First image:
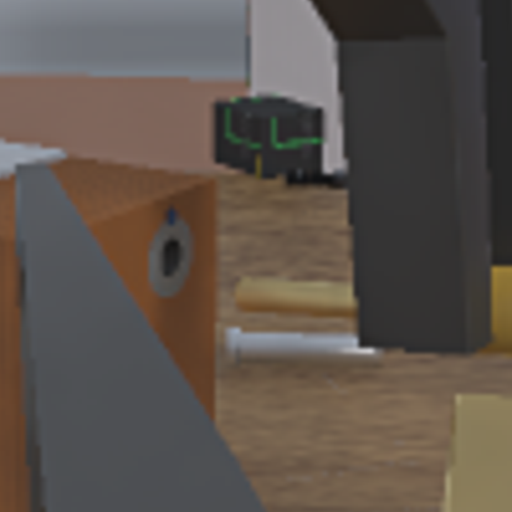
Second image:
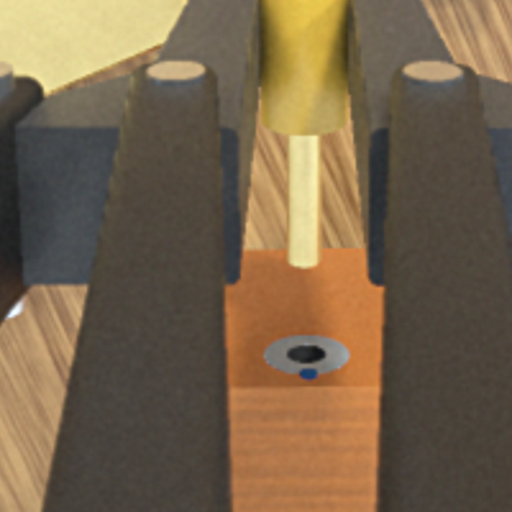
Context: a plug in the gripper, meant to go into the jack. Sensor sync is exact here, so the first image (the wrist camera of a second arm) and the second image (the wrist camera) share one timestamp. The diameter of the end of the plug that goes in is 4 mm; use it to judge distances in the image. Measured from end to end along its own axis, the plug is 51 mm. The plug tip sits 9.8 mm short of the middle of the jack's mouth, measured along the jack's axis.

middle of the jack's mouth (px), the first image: [170, 257]
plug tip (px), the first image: [240, 293]
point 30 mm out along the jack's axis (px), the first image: [392, 295]
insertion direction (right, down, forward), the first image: [-0.77, -0.07, 0.63]
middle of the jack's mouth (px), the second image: [306, 354]
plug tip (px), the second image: [304, 263]
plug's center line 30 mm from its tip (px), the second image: [304, 18]
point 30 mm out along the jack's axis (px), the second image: [305, 103]
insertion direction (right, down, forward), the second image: [0.01, 0.99, 0.14]
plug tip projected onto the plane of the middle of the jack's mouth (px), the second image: [304, 342]
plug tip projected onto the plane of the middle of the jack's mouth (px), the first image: [170, 281]
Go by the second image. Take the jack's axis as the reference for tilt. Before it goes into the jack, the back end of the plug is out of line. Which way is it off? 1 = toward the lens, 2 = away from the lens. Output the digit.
1
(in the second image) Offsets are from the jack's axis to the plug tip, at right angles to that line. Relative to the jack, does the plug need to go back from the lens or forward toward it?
Forward toward the lens, 3.0 mm.
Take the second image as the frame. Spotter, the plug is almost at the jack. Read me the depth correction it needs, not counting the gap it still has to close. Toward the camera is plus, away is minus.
+3.0 mm
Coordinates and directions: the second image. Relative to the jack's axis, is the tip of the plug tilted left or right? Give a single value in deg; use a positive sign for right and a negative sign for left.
-0.2
